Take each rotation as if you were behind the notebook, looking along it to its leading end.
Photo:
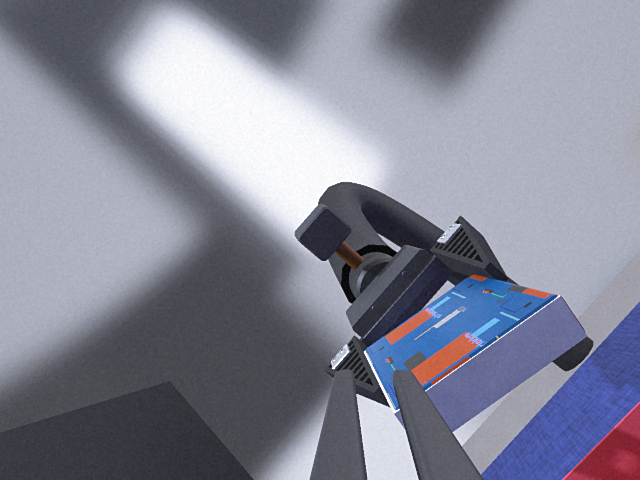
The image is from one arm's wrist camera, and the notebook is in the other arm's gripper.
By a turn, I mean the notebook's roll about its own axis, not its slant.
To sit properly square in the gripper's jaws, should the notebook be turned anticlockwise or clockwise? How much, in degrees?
clockwise, 14.0°
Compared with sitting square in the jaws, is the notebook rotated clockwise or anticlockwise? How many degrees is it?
anticlockwise, 14.0°
